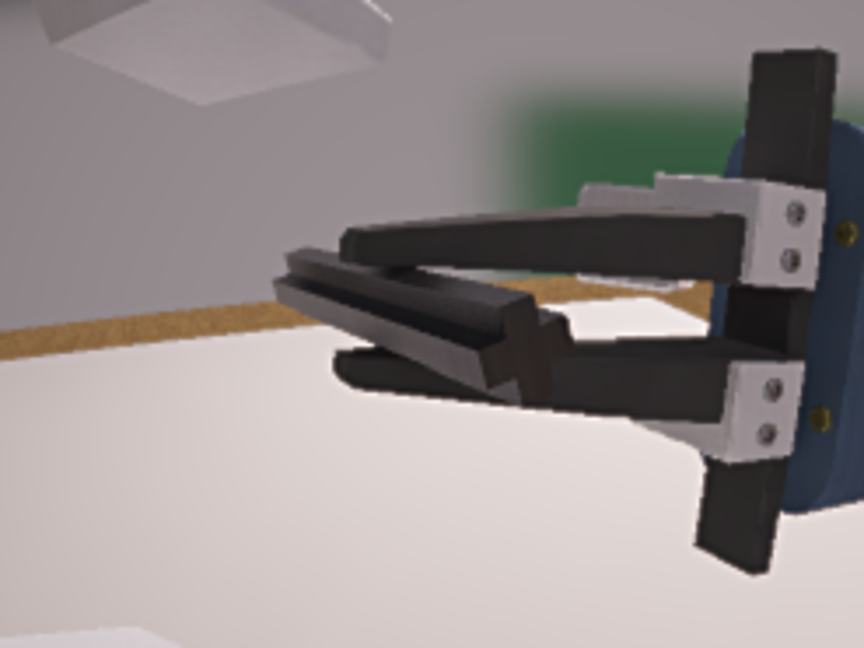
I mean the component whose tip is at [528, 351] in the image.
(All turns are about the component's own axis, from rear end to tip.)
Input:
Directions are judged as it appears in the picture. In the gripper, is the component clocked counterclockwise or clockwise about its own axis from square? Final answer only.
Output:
counterclockwise

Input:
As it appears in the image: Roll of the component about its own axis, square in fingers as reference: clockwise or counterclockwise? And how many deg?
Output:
20.1° counterclockwise

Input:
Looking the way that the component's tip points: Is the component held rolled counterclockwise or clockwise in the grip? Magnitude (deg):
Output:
20.1° clockwise

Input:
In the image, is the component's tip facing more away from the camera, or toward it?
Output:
toward

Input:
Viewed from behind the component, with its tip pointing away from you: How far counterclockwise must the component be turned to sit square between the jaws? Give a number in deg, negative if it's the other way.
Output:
20.1
